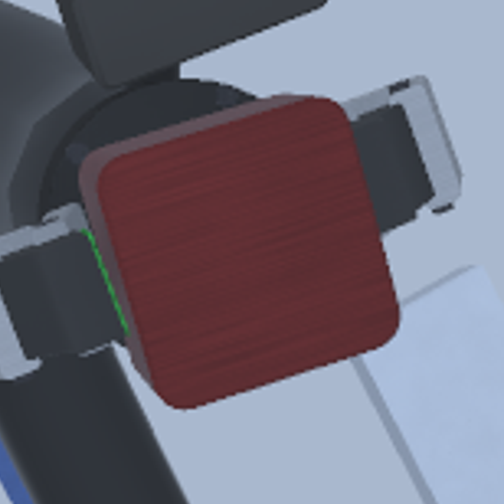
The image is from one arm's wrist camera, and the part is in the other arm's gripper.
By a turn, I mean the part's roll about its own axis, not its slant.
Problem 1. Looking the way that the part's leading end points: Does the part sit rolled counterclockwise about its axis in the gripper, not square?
yes
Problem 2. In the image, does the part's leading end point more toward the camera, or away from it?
toward
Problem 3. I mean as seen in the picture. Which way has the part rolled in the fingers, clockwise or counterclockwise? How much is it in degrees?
clockwise, 4 degrees
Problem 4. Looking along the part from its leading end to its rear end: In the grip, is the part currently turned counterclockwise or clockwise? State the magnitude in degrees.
clockwise, 4 degrees
